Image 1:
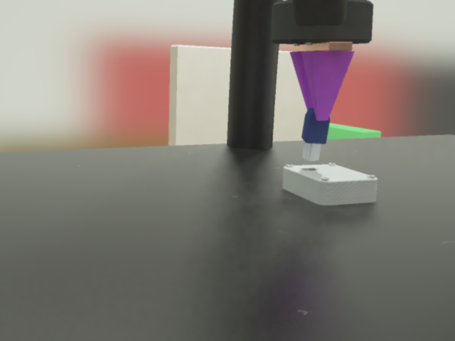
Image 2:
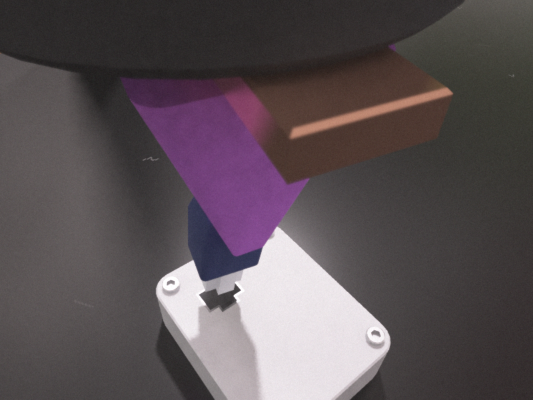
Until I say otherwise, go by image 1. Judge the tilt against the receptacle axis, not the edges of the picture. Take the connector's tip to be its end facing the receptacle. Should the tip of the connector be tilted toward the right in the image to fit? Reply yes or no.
yes
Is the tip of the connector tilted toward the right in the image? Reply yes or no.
no
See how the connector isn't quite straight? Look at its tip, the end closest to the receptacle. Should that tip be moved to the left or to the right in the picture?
Right
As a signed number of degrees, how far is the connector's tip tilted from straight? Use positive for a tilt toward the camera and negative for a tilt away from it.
-10°
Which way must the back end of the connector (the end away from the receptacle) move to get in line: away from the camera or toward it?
Away from the camera
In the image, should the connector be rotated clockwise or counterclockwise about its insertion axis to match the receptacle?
counterclockwise
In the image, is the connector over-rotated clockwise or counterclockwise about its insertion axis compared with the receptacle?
clockwise
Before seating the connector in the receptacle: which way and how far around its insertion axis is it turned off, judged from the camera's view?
clockwise 14°
